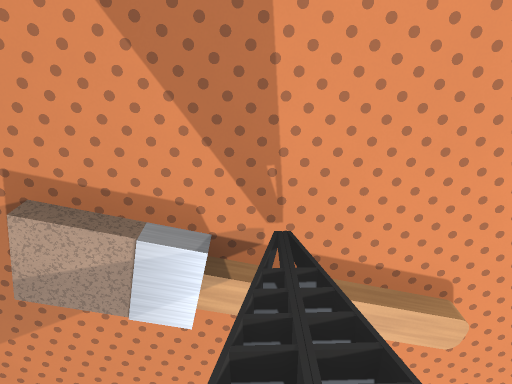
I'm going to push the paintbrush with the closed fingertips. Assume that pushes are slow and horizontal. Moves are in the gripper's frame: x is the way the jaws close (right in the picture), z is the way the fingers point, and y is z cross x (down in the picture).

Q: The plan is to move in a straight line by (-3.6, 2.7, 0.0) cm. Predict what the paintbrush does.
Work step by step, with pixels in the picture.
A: The push goes from (282, 239) to (195, 295).
In the picture, it goes mostly left.
The center of mass is at (216, 284).
The push's line passes through the center of mass.
Pushing left, through the center of mass, slides it with almost no turn.
Answer: It slides along with almost no turn.

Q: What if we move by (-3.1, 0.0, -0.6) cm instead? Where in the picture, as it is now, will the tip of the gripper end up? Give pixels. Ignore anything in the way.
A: (198, 249)

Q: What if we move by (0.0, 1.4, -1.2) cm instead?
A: (284, 288)

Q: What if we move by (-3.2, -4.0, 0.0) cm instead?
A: (186, 139)

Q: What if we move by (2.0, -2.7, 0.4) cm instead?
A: (339, 168)
